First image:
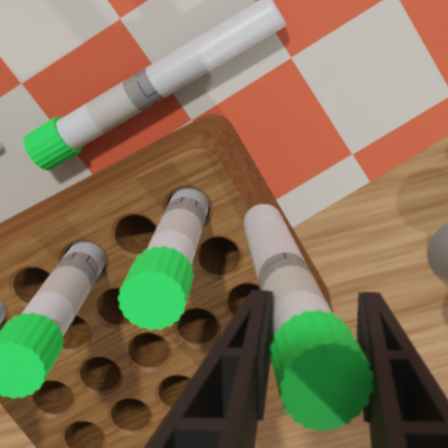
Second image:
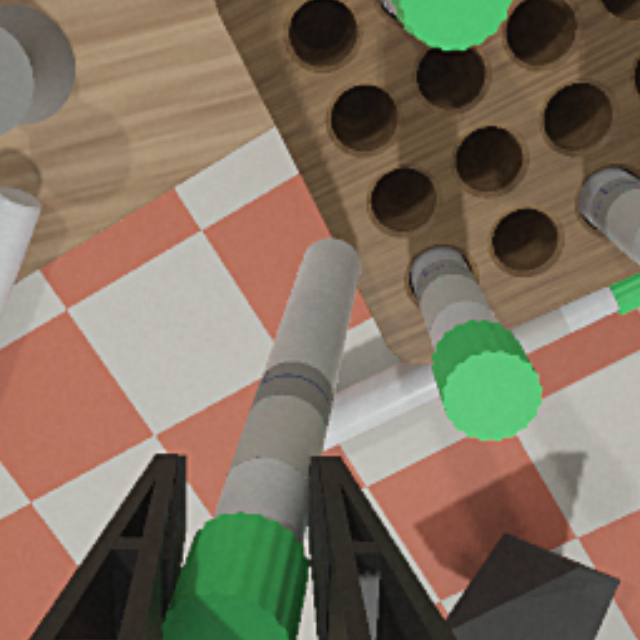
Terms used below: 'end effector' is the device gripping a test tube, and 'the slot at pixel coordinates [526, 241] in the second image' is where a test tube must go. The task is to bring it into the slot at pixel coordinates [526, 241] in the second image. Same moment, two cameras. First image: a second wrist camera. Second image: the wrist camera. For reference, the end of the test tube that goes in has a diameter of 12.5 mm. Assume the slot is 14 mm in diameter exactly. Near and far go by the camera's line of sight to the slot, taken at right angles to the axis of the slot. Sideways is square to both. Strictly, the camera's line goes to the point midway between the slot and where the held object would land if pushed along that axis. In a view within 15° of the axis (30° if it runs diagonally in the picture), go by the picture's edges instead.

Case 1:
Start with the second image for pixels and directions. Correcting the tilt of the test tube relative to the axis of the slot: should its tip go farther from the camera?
Yes

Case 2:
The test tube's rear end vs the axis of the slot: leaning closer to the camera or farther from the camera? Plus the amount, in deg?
4° farther

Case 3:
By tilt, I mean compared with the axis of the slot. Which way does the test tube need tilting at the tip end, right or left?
Left

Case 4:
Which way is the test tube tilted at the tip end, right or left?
Right

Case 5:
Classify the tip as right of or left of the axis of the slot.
Left

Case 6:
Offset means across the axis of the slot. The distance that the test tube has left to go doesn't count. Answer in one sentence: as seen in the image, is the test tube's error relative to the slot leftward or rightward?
Its error is leftward.
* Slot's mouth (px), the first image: x=135, y=236
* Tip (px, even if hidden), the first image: x=262, y=222
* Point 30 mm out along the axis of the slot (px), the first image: x=111, y=280
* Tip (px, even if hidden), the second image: x=331, y=263
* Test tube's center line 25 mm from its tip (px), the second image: x=316, y=318
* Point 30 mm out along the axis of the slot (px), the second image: x=563, y=287
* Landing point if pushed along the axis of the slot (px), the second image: x=331, y=260
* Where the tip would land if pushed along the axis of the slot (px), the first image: x=263, y=219

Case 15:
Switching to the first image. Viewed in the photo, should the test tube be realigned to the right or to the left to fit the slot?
Left
